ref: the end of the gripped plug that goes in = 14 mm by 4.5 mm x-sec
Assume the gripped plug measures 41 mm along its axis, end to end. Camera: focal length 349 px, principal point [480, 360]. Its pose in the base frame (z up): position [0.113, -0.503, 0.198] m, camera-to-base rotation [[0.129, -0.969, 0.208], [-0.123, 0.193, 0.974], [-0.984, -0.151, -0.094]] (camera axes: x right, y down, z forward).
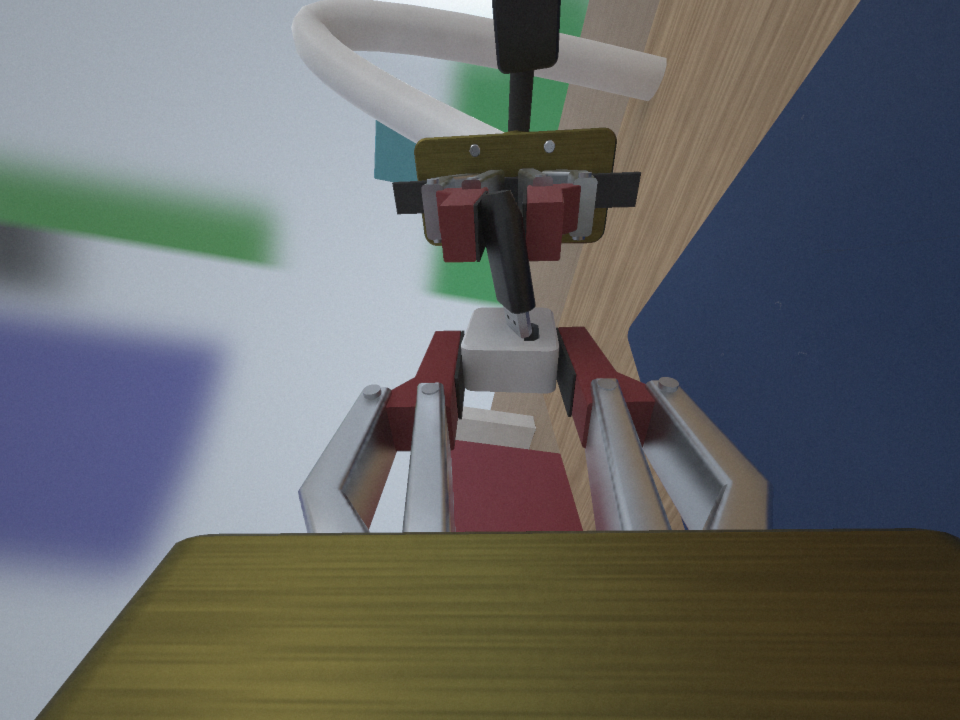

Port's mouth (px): [531, 331]
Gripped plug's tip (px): [520, 329]
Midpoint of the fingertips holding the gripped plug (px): [500, 234]
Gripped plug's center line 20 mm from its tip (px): [509, 269]
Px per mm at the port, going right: 3.1
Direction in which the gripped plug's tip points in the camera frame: [0.22, 0.87, 0.45]
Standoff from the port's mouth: 0.9 mm
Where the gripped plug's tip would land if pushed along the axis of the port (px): [520, 332]
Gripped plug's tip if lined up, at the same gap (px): [531, 328]

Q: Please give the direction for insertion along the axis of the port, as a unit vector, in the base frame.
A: [-0.74, 0.63, -0.22]

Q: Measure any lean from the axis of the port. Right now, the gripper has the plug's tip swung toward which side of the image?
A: Right

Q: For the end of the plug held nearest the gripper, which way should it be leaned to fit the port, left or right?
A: right

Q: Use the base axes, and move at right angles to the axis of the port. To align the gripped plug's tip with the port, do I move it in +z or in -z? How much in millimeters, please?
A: 3.7 mm -z

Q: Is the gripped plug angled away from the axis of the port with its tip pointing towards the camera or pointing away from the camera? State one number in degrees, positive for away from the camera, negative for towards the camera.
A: 0

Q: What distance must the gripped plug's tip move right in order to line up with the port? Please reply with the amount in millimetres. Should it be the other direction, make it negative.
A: 3.7

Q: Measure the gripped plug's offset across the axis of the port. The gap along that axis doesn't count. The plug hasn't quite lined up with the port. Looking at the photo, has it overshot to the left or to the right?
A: It has overshot to the left.

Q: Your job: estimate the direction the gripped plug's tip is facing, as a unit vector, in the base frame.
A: [-0.72, 0.58, -0.39]

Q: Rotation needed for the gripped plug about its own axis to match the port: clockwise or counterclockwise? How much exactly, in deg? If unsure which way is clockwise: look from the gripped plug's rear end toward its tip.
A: 21° clockwise
